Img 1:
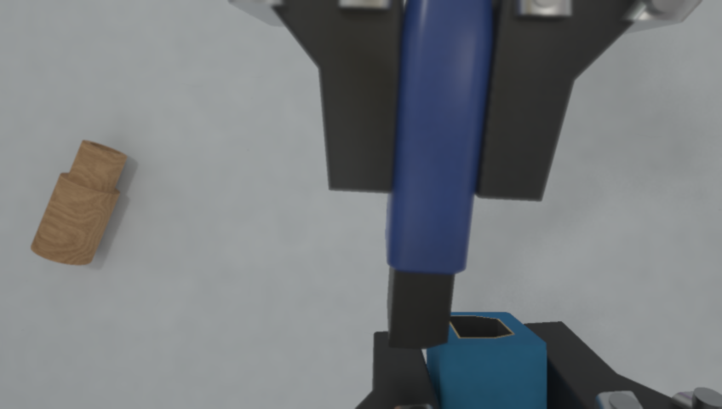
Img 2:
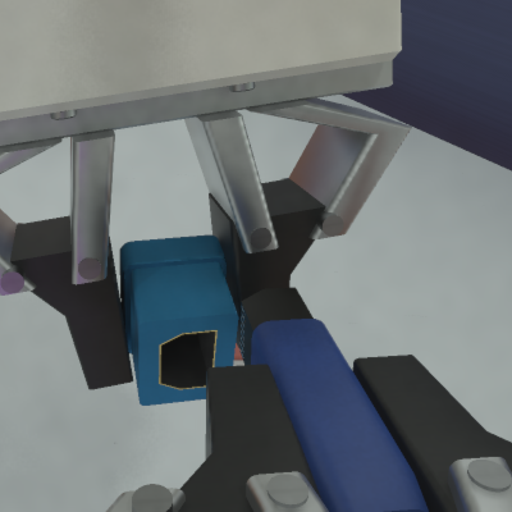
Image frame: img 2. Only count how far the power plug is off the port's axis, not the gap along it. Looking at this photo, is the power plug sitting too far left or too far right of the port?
It's sitting too far right.

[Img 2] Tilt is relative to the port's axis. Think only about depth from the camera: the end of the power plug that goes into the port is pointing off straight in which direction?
Away from the camera

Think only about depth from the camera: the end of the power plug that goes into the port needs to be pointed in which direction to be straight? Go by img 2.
Toward the camera

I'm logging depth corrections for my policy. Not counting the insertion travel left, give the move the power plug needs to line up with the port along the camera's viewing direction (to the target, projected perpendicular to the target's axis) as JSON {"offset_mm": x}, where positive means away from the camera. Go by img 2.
{"offset_mm": 8}

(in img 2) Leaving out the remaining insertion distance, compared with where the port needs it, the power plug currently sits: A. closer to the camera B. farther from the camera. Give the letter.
A

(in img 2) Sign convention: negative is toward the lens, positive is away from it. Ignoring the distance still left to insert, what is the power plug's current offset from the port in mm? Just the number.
-8
